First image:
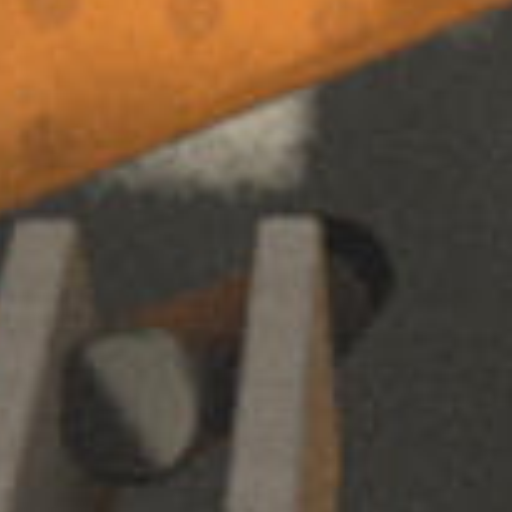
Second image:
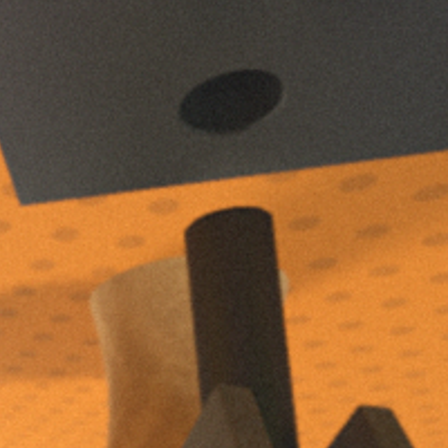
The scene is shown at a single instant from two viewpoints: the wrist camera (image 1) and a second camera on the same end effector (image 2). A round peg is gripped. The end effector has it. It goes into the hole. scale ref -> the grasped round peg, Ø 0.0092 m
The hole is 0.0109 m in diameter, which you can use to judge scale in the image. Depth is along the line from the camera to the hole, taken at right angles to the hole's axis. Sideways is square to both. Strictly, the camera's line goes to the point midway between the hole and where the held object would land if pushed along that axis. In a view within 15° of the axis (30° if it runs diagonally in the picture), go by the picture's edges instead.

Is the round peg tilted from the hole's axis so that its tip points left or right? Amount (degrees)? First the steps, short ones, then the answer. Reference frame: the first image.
Tip at (314, 307)
30 mm back along its center line: (190, 373)
If it were straight, that would be at (238, 425)
The difference has a component of 48.5 px left
At about 16.06 px/mm, that's 48.5 / 16.06 = 3.0 mm
Its tail end leans asin(3.0 / 30) = 6° that way, so its tip points right
=> Right, 6°
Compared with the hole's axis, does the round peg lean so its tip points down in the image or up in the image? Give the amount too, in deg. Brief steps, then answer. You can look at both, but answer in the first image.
Tip at (314, 307)
30 mm back along its center line: (190, 373)
If it were straight, that would be at (238, 425)
The difference has a component of 48.7 px up in the image
At about 15.67 px/mm, that's 48.7 / 15.67 = 3.1 mm
Its tail end leans asin(3.1 / 30) = 6° that way, so its tip points down in the image
=> Down, 6°
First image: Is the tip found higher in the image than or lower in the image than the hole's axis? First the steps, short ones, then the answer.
Tip at (314, 307), hole at (330, 279)
Gap along the axis ≈ 14.3 mm
Pushed straight in, it lands at (339, 268)
Its miss has a component of 11.4 px up in the image
Scale that way ≈ 11.2 px/mm
Offset = 11.4 / 11.2 = 1.0 mm
=> Higher
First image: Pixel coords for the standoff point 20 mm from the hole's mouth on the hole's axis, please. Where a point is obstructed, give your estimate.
(292, 338)
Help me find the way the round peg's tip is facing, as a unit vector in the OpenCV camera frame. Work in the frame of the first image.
[0.20, -0.10, 0.98]
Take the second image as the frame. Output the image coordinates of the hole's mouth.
(231, 104)
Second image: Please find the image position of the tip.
(226, 220)
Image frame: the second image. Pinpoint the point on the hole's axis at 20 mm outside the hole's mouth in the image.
(241, 264)
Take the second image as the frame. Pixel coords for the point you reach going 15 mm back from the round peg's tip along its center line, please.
(240, 351)
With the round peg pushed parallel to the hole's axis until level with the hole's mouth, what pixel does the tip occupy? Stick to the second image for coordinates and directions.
(220, 109)
